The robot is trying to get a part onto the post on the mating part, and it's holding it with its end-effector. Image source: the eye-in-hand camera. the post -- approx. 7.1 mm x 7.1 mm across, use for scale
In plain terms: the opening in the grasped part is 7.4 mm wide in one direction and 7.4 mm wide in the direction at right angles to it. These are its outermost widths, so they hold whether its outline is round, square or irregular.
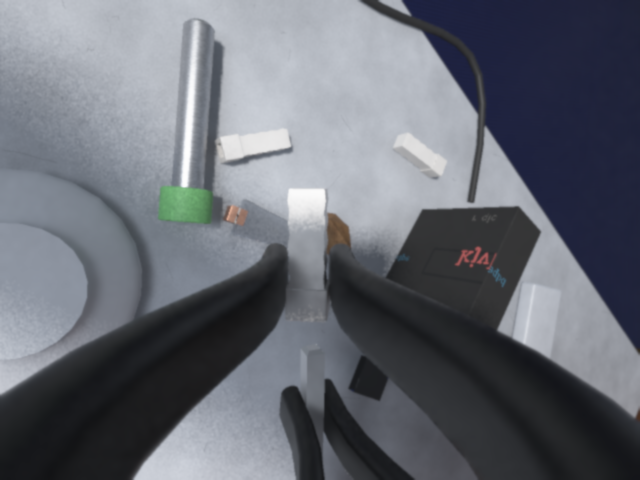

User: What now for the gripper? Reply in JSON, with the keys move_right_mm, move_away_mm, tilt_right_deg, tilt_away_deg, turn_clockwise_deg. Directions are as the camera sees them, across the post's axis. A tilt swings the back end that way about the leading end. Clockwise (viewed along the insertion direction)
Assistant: {"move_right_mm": 1.6, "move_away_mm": 24.5, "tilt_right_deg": 0, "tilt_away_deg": -2, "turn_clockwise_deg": -28}
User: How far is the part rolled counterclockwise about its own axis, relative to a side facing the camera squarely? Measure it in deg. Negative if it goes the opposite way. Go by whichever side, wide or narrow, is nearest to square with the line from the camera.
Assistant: -7
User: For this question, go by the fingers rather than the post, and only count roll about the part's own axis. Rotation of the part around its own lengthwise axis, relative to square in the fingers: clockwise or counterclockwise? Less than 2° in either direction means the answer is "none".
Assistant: clockwise
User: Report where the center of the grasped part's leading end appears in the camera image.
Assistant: [308, 314]
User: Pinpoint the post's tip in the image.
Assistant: [312, 347]
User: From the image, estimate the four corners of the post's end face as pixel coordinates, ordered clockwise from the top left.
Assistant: [305, 345], [315, 344], [320, 348], [309, 350]
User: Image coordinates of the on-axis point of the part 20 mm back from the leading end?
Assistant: [308, 250]
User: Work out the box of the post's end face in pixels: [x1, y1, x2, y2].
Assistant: [305, 344, 320, 350]
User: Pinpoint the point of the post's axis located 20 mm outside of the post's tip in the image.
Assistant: [313, 296]
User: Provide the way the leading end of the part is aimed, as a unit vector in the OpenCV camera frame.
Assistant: [-0.01, 0.99, 0.17]
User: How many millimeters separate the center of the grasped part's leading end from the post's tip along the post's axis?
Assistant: 23.0 mm
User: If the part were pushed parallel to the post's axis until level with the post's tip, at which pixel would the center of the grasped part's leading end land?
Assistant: [307, 382]
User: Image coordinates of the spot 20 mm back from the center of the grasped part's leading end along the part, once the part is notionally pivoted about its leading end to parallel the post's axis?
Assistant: [309, 250]
